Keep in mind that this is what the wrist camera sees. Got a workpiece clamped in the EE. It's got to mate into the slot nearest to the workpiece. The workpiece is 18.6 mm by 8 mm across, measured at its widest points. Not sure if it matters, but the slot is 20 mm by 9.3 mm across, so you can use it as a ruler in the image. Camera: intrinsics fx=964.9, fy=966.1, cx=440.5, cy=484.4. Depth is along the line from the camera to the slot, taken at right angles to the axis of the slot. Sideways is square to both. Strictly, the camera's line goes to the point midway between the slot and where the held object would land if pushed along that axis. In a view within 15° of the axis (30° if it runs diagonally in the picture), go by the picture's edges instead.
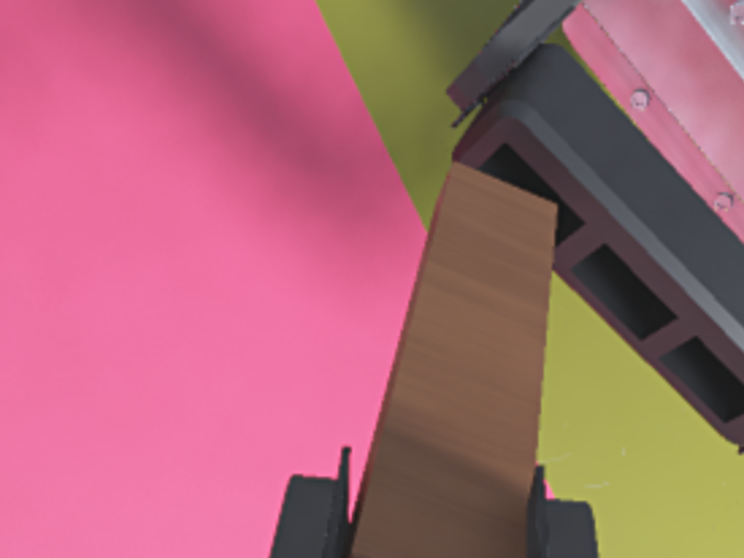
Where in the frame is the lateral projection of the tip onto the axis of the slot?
(514, 226)
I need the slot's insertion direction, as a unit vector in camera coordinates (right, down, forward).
[0.33, -0.70, 0.63]
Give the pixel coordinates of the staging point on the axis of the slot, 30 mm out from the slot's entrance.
(476, 297)
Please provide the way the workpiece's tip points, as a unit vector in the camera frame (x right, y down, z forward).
[0.12, -0.69, 0.72]
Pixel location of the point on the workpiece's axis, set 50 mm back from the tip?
(464, 385)
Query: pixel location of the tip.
(496, 202)
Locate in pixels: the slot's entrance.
(528, 198)
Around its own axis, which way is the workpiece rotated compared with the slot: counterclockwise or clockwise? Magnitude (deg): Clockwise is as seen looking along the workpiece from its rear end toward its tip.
counterclockwise, 19.5°
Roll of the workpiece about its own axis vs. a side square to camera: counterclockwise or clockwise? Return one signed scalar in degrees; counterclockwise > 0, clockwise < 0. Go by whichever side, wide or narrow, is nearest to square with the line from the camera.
-14.0
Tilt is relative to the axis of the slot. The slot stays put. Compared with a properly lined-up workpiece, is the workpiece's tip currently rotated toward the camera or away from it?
The tip is rotated 8.7° away from the camera.
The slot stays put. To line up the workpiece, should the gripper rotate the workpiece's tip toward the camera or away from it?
Rotate the tip 8.7° toward the camera.
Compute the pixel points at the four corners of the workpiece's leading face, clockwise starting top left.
(453, 159), (557, 203), (537, 243), (436, 200)
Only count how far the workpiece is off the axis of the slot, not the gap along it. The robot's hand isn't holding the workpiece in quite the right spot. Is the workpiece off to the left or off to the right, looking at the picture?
It's off to the left.
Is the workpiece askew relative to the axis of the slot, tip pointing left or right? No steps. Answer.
left
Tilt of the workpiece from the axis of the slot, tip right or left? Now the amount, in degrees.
left, 9.5°
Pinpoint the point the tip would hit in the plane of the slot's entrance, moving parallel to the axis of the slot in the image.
(512, 174)
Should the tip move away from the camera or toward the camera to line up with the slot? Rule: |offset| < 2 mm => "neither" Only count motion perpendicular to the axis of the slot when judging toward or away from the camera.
away
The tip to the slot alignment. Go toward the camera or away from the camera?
away
